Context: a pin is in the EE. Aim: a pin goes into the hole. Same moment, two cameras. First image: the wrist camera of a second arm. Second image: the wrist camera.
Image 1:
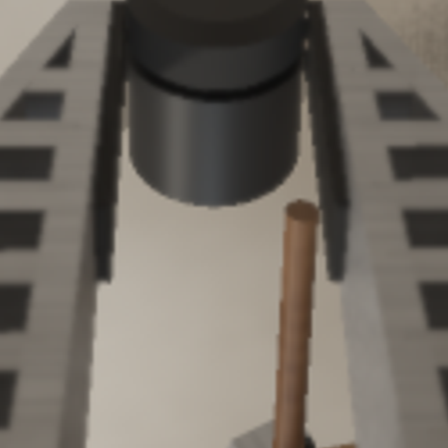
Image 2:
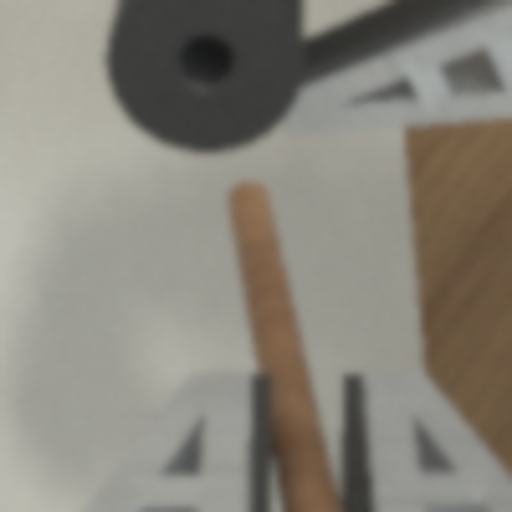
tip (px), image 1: [302, 210]
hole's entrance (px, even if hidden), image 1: [214, 145]
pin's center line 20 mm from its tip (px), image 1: [294, 338]
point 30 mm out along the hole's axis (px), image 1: [210, 324]
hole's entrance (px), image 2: [206, 63]
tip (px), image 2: [248, 200]
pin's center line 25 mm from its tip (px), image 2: [271, 315]
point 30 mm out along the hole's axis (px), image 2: [193, 195]
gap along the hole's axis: 11 mm
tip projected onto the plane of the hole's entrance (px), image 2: [249, 153]
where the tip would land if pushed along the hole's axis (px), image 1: [306, 143]
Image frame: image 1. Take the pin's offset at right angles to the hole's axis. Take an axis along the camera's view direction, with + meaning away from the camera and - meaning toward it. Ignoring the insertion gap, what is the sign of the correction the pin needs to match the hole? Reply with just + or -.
-
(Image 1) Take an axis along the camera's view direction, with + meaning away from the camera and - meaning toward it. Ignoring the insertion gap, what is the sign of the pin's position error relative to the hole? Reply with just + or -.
+
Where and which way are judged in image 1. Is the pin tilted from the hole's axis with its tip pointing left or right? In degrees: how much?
0 degrees
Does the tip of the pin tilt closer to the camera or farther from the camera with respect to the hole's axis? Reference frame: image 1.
farther
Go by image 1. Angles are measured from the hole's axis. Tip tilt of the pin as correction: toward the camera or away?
As correction, the tip should be tilted 6° toward the camera.
